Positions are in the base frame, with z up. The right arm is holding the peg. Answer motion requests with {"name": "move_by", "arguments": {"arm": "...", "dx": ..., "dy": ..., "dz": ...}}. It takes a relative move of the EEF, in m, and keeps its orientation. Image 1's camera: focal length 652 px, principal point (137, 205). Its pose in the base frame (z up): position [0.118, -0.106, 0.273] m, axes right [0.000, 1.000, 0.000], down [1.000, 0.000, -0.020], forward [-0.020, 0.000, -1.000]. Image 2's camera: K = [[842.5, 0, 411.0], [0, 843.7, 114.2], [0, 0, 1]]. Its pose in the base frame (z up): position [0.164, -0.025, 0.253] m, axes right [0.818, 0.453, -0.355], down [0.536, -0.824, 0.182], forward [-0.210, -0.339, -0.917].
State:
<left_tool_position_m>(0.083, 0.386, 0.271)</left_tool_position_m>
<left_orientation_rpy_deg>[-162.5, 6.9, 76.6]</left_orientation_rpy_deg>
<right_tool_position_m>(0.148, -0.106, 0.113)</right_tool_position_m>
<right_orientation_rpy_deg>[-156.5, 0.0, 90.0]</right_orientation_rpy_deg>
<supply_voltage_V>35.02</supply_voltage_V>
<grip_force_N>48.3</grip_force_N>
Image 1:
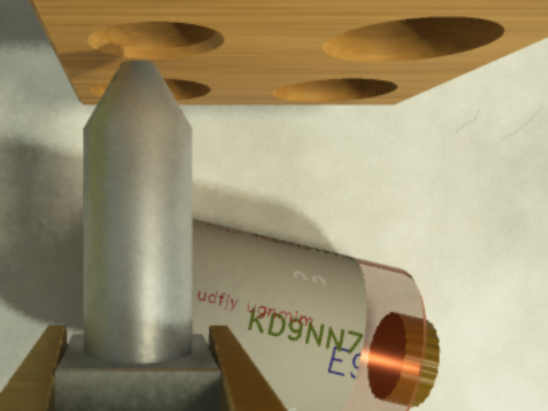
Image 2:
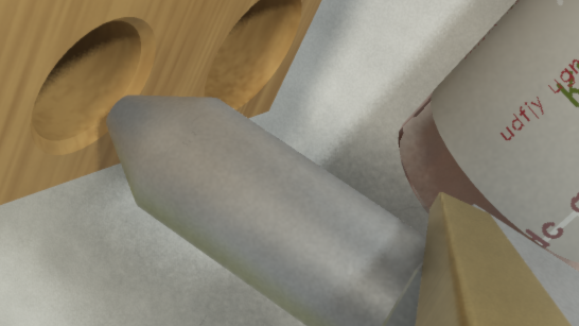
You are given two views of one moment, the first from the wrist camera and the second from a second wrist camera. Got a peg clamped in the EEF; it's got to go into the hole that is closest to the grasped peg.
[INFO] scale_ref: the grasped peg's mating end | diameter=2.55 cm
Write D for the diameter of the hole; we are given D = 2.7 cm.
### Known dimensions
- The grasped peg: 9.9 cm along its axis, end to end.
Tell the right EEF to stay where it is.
{"name": "move_by", "arguments": {"arm": "right", "dx": 0.000, "dy": 0.000, "dz": 0.000}}

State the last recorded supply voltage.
35.02 V
